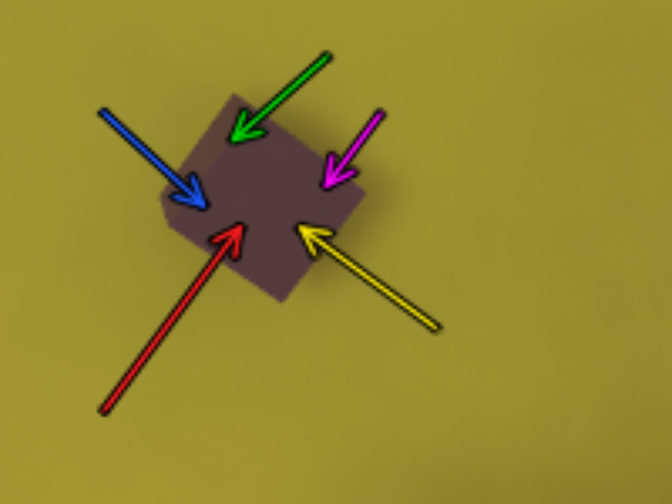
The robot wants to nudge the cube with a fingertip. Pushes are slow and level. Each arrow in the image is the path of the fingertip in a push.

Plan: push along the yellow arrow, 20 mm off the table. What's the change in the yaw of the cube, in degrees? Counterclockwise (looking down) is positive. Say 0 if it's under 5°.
0

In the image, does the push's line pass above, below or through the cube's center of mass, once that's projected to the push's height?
Through it

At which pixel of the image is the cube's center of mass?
(257, 193)

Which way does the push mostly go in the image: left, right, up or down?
left
